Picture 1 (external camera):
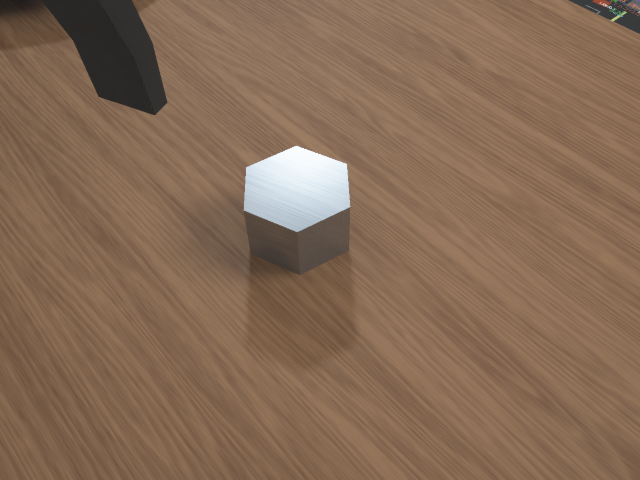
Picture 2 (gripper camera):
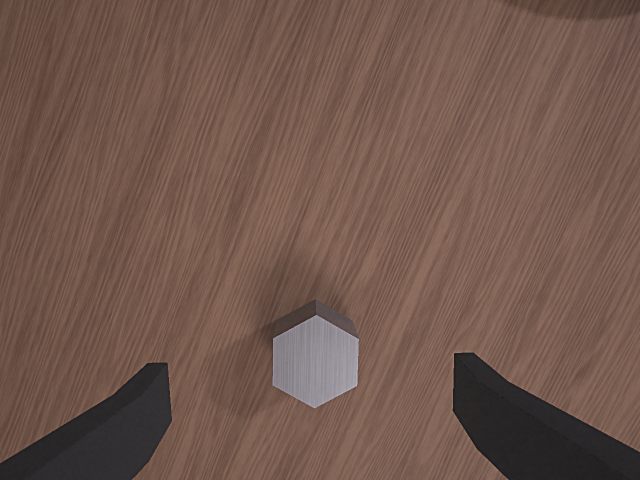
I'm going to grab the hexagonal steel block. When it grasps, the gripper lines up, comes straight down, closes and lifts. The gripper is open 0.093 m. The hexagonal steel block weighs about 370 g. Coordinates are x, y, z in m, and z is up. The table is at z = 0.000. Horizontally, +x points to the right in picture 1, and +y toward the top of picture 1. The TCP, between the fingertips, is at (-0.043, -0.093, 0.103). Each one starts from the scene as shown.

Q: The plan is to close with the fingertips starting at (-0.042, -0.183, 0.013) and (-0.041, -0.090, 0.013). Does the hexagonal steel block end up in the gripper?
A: No.

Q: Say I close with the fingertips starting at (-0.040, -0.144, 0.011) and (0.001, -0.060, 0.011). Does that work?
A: Yes.

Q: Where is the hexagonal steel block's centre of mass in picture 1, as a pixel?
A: (298, 209)

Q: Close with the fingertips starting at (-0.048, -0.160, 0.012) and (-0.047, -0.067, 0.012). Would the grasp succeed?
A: No

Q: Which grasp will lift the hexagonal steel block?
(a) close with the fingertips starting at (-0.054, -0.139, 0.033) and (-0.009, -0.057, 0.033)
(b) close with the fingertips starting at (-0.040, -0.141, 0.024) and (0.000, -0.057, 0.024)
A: (b)

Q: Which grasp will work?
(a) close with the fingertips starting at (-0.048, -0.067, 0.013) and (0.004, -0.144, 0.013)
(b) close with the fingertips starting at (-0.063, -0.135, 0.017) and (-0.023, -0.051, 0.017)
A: (a)

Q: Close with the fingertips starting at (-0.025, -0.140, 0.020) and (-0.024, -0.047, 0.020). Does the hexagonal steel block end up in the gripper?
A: Yes

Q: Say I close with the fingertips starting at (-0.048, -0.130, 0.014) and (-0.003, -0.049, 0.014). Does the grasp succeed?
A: Yes

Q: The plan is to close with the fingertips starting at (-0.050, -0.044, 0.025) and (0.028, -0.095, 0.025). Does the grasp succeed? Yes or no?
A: No

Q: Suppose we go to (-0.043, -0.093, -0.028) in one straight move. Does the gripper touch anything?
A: Yes

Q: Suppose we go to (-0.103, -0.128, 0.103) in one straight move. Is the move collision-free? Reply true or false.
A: true
